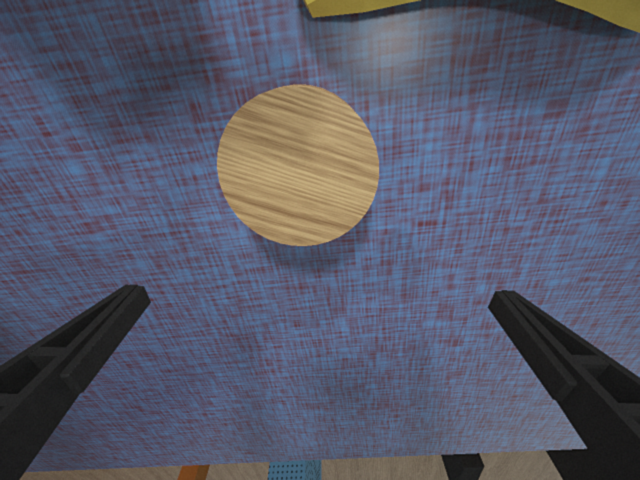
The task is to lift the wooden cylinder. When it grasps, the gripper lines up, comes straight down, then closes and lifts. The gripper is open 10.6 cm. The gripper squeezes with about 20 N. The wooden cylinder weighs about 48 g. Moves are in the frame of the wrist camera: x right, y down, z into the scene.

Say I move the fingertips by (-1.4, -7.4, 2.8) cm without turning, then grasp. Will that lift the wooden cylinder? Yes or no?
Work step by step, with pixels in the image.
Open fingertips: (157, 102) and (414, 105)
Their height above the table: 0.7 cm
Way in: clear.
The fingers overlap it by 1.7 cm from their tips.
They meet a corner or a slope.
That's too steep for friction to hold.
Answer: No

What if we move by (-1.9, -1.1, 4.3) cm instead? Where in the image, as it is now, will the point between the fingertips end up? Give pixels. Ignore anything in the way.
(278, 253)

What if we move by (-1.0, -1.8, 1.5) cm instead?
(291, 238)
